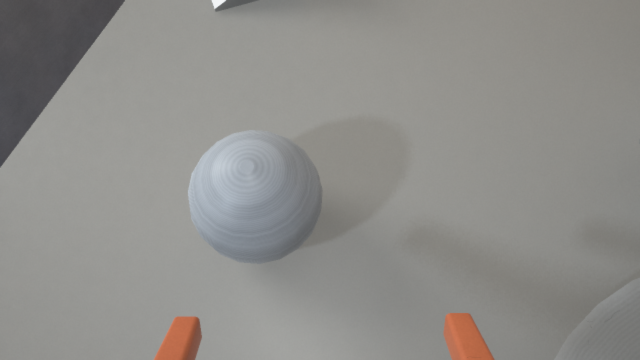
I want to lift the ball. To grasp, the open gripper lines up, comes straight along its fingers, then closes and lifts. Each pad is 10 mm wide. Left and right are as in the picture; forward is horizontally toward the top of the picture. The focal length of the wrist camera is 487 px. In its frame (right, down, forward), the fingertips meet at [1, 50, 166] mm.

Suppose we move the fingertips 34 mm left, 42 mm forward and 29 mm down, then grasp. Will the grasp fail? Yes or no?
Yes

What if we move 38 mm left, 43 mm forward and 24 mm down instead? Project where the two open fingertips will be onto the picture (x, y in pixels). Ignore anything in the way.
[134, 232] and [331, 230]

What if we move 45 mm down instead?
[224, 344] and [420, 342]
